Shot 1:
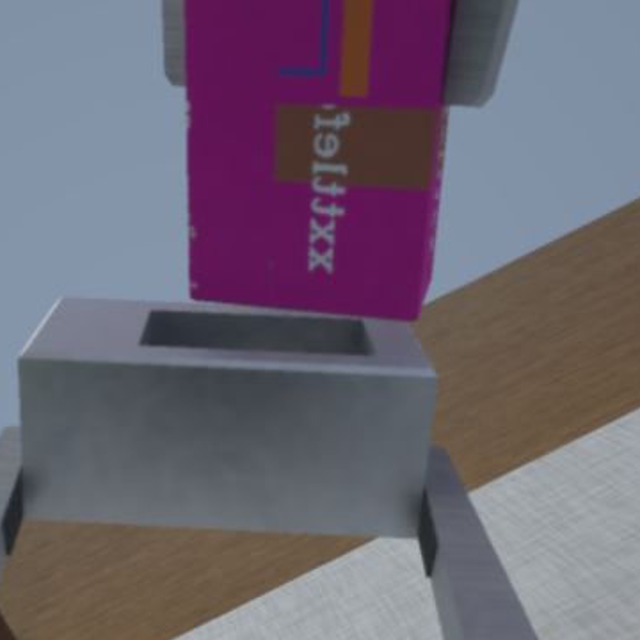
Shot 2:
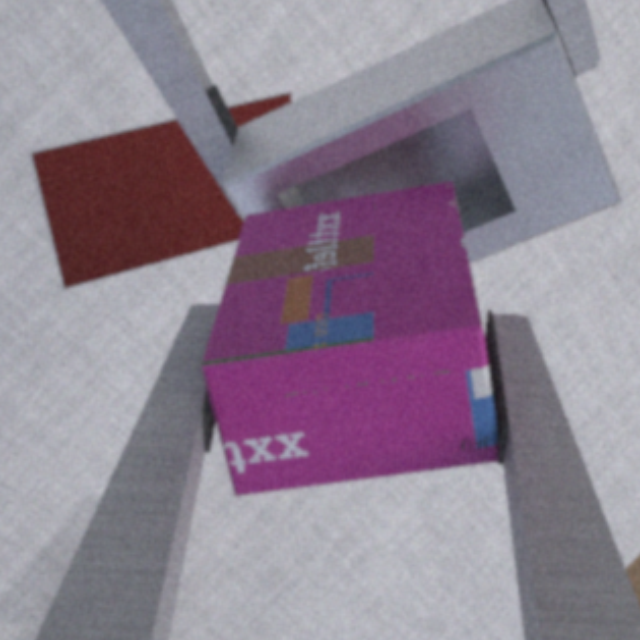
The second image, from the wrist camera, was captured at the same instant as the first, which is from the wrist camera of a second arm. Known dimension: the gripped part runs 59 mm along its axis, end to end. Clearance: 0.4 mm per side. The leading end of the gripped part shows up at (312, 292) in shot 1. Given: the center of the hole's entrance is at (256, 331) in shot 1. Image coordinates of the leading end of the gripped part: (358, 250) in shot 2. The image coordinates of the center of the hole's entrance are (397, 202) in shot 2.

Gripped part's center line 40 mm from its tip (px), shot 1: (324, 36)
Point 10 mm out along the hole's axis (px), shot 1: (259, 273)
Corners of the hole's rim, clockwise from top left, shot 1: (150, 309), (361, 319), (377, 356), (138, 345)
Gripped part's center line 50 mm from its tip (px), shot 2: (354, 385)
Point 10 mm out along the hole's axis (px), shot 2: (398, 226)
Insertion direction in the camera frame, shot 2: [0.05, -0.52, 0.85]
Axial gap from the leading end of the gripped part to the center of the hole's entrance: 7 mm
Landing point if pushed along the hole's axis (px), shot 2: (358, 234)
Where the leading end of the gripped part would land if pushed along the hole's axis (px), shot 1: (309, 329)

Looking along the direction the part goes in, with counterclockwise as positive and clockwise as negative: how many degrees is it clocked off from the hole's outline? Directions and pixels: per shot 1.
-16°

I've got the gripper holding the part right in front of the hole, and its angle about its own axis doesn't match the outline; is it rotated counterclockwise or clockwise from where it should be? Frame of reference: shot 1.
It's rotated 16° clockwise from where it should be.

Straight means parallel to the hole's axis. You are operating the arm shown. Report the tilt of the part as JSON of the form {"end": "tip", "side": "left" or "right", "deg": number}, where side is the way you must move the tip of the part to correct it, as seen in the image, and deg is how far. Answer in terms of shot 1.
{"end": "tip", "side": "left", "deg": 2}

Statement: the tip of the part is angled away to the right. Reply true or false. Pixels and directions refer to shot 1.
true

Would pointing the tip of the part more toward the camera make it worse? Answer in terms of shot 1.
No

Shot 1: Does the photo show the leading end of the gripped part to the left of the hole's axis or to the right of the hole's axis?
Right

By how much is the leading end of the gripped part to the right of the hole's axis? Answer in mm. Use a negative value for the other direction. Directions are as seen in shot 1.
9

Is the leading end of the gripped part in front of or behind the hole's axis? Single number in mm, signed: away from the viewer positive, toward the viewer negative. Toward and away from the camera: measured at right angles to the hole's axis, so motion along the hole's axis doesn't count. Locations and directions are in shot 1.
3

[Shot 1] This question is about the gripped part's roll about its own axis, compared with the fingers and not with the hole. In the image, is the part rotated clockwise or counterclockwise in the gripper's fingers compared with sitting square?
counterclockwise

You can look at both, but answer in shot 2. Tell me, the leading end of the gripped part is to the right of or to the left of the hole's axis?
Left

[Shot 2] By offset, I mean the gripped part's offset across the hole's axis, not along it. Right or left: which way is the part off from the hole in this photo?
It's off to the left.

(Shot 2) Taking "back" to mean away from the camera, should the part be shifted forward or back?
forward

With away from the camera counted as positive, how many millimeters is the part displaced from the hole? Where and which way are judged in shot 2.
6 mm
